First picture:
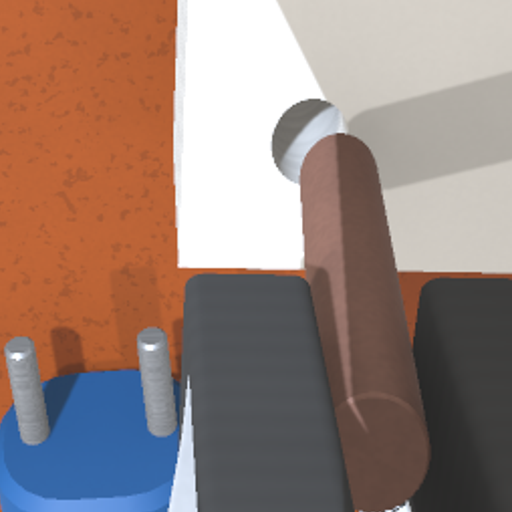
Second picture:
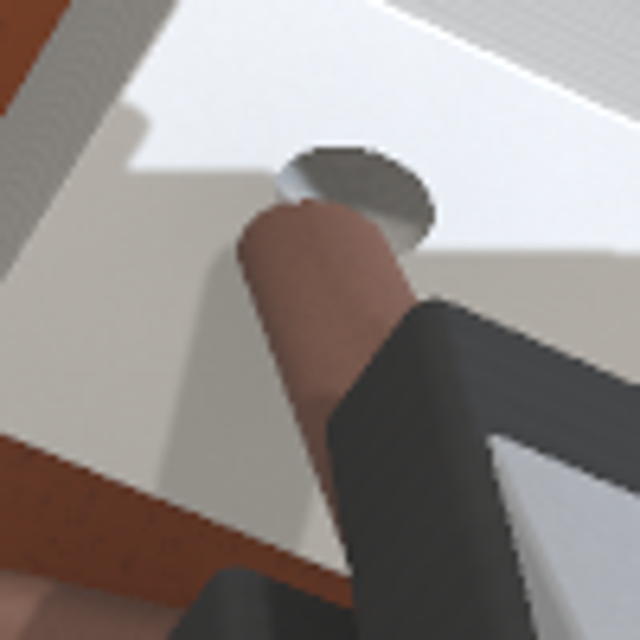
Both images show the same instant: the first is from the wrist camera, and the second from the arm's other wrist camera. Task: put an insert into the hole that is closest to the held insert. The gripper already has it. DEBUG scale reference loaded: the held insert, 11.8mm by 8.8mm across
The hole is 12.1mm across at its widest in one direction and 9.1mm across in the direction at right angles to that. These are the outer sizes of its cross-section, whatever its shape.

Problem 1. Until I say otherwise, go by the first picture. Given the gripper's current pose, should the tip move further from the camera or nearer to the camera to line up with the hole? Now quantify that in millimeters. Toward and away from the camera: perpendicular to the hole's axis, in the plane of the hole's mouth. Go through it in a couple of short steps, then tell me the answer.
The first picture: tip at [338, 178], hole at [310, 142]
The second picture: tip at [315, 255], hole at [354, 204]
Let g be the gap along the axis, d the offset away from the first picture's camera, and s the offset to the right in the first picture
s ≈ 2.1 mm
In the first picture it looks 4.5 mm out along the axis: 0.59 g + 0.81 d - 0.01 s = 4.5
In the second picture it looks 2.9 mm out along the axis: 0.59 g - 0.34 d + 0.73 s = 2.9
Solving: g = 3.9 mm, d = 2.7 mm
Final answer: Nearer, 2.7 mm
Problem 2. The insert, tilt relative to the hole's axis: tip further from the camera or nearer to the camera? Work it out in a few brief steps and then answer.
If it were straight, the insert would be seen about 38° from end-on
It's seen about 31° from end-on
Its tail end leans 38 - 31 = 7° nearer to the camera, so its tip points further from the camera
Final answer: Further
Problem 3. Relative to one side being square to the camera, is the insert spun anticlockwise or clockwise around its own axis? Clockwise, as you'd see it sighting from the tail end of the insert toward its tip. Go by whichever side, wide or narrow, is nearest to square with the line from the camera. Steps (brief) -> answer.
Across its tip, its midline runs from [300, 175] to [377, 181]
Square to the camera, that would run from [300, 181] to [377, 175]
So it's rolled about 10° clockwise
Final answer: Clockwise
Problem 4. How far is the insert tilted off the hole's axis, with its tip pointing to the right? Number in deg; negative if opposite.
4
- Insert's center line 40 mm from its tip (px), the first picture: [371, 443]
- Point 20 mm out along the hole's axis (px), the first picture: [338, 260]
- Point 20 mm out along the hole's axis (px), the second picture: [397, 399]
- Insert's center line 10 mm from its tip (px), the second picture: [353, 344]
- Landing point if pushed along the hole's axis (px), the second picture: [309, 221]
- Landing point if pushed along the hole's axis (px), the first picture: [333, 157]
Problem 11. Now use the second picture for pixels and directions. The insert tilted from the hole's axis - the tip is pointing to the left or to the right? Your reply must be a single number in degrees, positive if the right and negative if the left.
-8
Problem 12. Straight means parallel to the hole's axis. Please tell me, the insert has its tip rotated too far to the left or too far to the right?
Too far to the left.
